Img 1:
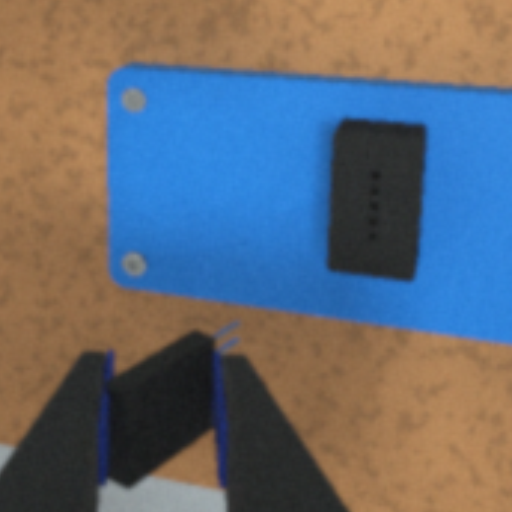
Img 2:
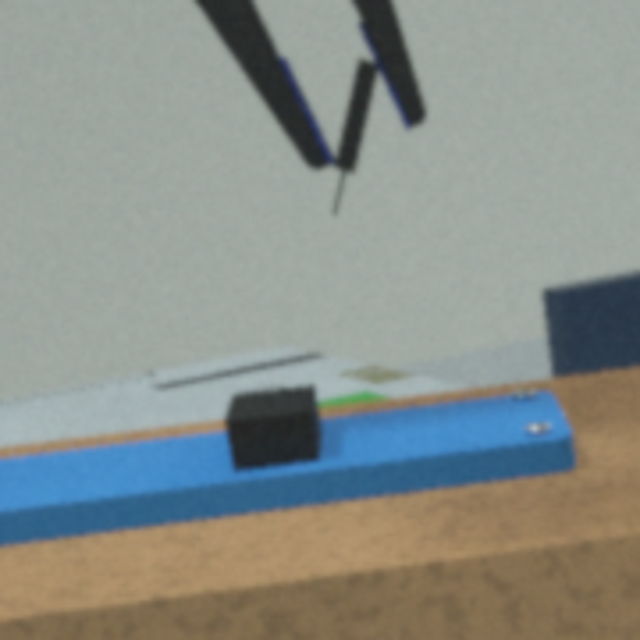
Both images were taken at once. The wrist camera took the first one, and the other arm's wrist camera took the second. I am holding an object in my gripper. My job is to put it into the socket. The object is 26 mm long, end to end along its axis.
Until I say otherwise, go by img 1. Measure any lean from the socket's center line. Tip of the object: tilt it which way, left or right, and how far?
20° to the left
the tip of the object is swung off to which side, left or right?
right
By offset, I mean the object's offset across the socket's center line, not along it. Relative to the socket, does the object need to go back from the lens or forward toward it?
Forward toward the lens, 18.9 mm.
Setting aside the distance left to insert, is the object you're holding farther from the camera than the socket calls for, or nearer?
Farther
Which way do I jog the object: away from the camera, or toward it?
toward
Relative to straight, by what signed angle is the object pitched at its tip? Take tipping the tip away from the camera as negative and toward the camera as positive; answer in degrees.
+9°
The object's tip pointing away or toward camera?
toward
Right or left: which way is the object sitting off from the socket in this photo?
left
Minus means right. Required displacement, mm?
-9.1 mm
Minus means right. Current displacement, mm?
9.1 mm
